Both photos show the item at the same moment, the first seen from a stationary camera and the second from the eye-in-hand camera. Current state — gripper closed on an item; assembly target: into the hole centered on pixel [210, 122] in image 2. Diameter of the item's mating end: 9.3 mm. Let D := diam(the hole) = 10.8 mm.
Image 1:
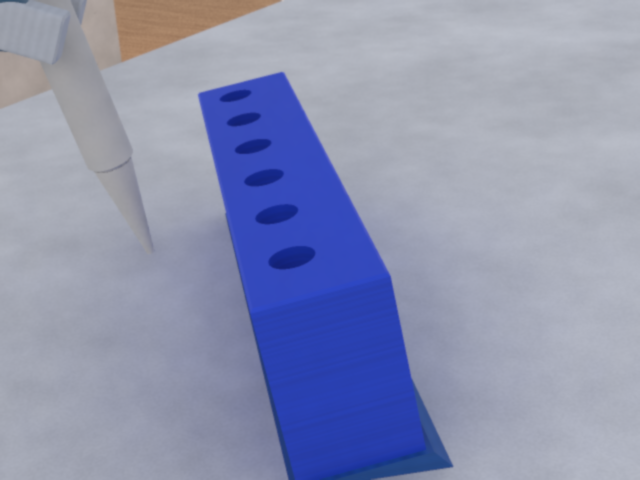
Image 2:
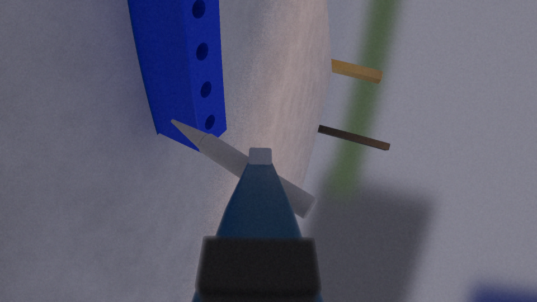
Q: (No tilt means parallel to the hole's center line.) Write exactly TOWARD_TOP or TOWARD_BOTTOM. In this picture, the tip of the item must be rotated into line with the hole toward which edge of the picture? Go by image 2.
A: TOWARD_BOTTOM

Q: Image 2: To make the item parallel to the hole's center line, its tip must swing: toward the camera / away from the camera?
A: Away

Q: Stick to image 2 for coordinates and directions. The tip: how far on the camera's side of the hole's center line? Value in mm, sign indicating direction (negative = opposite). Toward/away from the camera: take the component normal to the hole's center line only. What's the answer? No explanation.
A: 38

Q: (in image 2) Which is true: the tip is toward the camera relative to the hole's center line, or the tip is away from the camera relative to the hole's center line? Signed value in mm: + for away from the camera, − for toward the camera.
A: -38
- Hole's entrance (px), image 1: (291, 257)
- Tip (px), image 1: (150, 251)
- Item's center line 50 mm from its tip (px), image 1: (70, 66)
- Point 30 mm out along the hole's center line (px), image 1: (261, 133)
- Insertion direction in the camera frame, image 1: [0.20, 0.88, 0.43]
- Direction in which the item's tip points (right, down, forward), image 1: [0.27, 0.80, 0.53]
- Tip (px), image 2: (172, 120)
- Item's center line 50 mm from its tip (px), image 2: (242, 166)
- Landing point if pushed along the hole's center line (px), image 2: (171, 120)
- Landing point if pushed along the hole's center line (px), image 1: (151, 252)

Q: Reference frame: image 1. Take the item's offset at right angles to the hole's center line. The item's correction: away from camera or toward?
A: Toward the camera.

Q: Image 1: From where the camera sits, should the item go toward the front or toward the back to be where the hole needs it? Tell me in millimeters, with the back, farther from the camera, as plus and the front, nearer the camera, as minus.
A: -23 mm

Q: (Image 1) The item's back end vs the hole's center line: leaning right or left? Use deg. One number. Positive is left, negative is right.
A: 5

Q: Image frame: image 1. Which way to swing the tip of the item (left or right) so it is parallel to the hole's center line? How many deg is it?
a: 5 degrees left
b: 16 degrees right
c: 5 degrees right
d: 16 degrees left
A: a
